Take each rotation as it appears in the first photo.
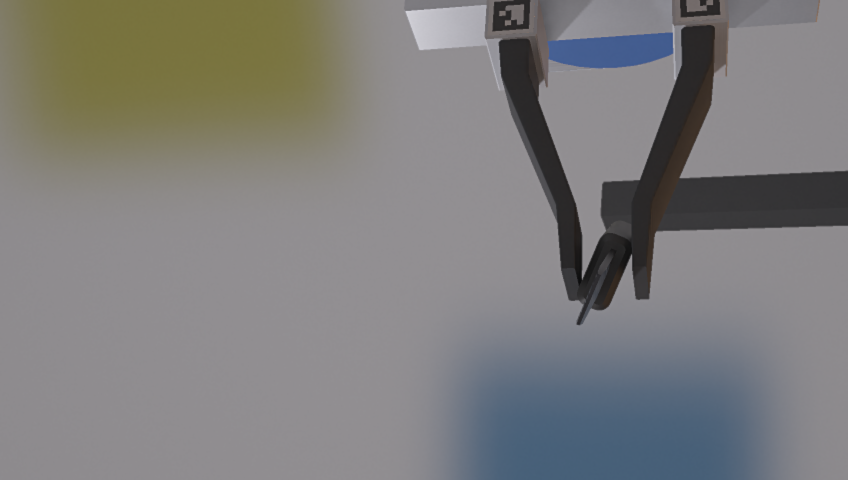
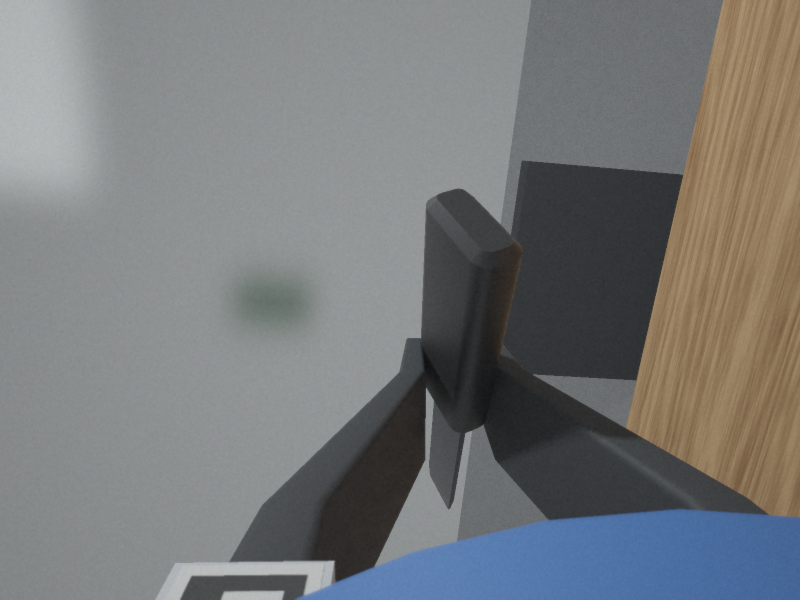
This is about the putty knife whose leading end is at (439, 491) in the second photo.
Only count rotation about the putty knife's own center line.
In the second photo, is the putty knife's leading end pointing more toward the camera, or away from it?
away
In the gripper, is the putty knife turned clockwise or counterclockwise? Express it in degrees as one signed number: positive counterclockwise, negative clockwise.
-24.6
